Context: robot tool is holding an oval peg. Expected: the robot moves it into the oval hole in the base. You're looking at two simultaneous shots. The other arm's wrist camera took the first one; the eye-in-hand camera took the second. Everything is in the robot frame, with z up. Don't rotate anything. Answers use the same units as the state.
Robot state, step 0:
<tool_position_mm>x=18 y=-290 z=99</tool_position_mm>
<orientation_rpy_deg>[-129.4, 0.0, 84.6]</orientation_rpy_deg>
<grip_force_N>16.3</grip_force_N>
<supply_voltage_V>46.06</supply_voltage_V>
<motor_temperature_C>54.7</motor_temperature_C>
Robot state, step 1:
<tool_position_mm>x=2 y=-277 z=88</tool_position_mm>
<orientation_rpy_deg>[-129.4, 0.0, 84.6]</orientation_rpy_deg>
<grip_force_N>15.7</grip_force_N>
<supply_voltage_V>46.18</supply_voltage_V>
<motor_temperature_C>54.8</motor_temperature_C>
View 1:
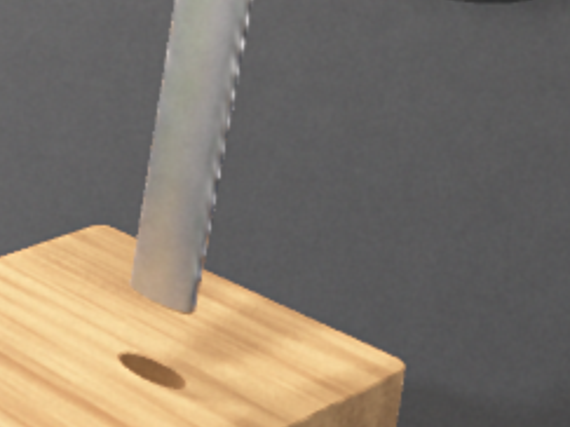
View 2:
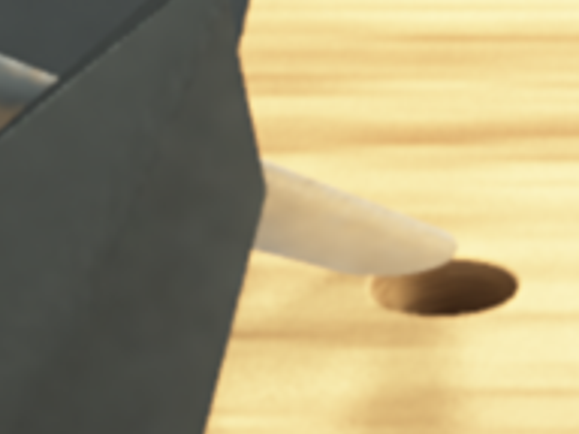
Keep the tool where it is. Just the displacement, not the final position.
x=0 y=0 z=0
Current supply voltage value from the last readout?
46.18 V
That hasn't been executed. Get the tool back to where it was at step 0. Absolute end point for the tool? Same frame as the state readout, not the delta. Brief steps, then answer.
Now at x=2 y=-277 z=88
Move by x=16 y=-13 z=11
x: 2 + 16 = 18
y: -277 - 13 = -290
z: 88 + 11 = 99
So: x=18 y=-290 z=99
